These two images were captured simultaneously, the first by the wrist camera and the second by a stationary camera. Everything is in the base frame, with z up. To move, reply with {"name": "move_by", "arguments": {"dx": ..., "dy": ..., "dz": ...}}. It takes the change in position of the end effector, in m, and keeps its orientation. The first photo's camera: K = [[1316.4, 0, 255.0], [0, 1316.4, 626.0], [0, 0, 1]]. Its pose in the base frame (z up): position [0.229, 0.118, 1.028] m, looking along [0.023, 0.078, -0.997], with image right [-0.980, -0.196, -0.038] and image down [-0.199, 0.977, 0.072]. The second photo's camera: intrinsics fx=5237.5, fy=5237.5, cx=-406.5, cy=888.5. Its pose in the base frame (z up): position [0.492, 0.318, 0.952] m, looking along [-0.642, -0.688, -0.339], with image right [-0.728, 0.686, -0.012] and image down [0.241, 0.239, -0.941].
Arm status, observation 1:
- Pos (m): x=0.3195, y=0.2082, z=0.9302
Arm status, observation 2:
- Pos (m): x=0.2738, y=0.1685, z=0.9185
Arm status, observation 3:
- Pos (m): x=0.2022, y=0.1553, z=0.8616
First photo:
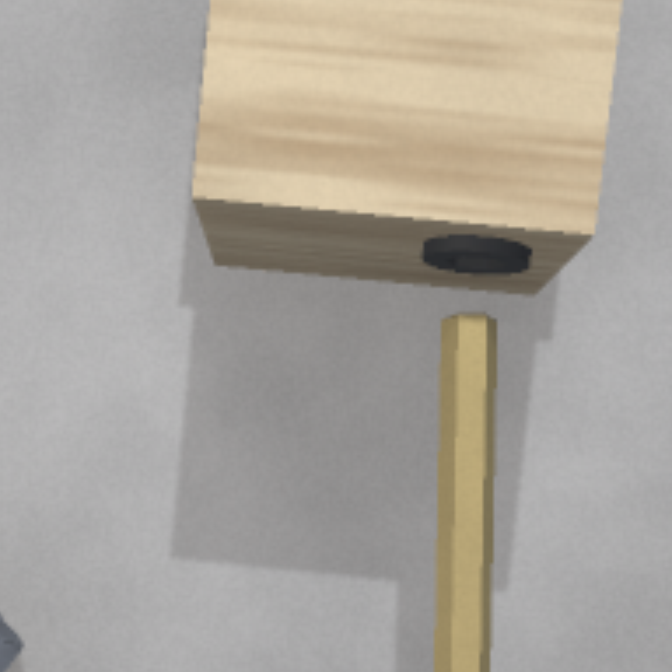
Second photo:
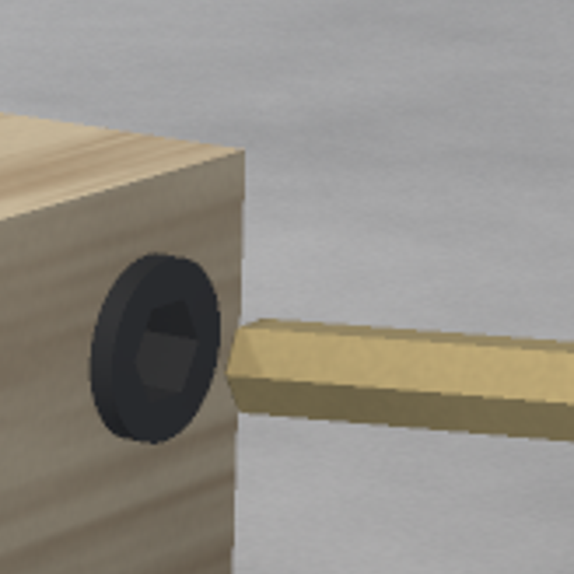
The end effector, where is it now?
x=0.2022, y=0.1553, z=0.8616

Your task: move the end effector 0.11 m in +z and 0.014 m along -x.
{"name": "move_by", "arguments": {"dx": -0.0140, "dy": 0.0000, "dz": 0.1100}}
